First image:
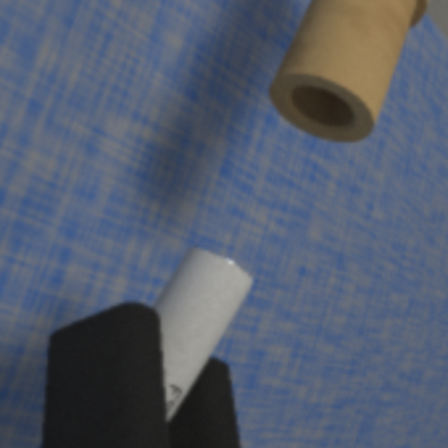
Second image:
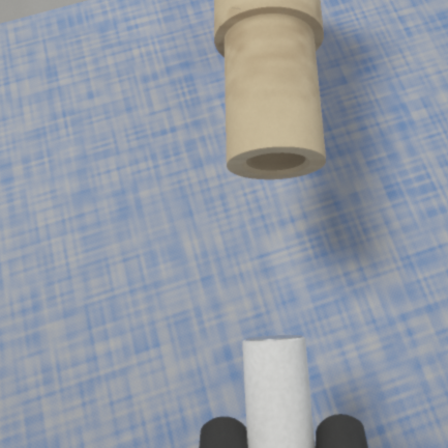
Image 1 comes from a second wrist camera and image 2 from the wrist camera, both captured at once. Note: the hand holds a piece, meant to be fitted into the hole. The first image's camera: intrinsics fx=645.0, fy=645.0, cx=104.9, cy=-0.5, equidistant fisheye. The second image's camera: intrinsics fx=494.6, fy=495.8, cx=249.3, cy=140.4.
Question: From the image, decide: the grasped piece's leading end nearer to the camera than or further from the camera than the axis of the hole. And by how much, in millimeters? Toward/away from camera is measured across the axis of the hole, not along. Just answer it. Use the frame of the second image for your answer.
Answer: 2.5 mm further

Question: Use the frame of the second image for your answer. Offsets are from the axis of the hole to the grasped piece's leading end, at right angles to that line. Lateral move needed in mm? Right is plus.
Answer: 2.0 mm

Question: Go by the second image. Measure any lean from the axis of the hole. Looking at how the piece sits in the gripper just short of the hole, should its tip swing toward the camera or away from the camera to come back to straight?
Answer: Its tip should swing 3.7° away from the camera.

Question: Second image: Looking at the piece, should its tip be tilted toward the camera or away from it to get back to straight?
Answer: away

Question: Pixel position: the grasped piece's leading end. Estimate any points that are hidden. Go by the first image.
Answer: [221, 263]

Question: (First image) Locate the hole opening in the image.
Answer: [320, 110]

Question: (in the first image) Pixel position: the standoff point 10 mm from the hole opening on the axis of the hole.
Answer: [297, 161]

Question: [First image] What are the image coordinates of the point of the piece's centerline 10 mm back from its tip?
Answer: [185, 323]

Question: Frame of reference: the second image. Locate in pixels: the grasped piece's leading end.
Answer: [273, 337]

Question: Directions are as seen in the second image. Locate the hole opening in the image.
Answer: [276, 164]

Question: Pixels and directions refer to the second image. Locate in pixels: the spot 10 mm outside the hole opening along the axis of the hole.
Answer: [279, 218]

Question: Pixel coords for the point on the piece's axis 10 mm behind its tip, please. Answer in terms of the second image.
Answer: [278, 404]

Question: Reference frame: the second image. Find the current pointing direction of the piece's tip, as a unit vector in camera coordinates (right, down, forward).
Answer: [-0.06, -0.95, 0.31]

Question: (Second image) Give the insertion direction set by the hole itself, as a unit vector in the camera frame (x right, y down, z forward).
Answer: [-0.03, -0.93, 0.37]

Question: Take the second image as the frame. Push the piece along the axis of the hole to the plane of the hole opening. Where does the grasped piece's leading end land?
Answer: [265, 169]

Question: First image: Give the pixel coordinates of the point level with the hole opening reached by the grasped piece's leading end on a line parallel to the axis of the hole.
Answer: [302, 102]

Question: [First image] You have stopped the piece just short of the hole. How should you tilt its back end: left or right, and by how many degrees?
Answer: Right, 1.9°
